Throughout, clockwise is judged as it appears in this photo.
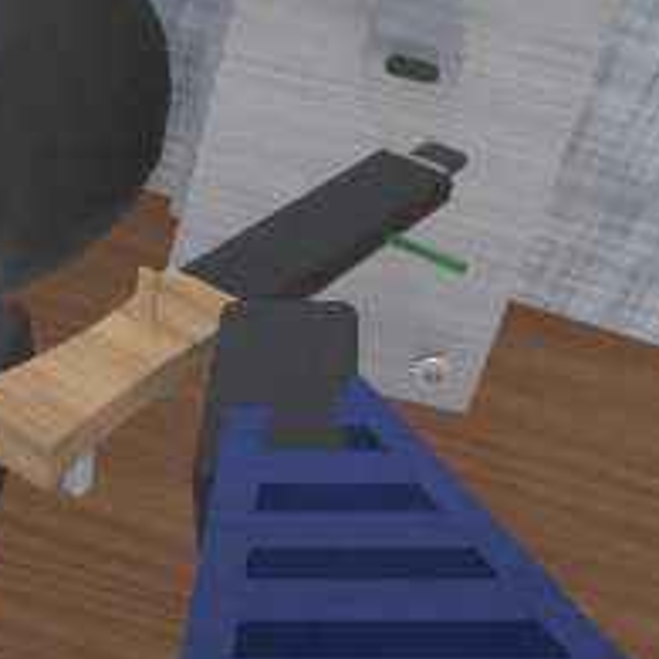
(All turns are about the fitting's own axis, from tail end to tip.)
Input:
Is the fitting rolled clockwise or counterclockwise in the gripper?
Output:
clockwise

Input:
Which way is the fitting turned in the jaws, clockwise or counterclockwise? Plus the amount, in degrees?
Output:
9° clockwise
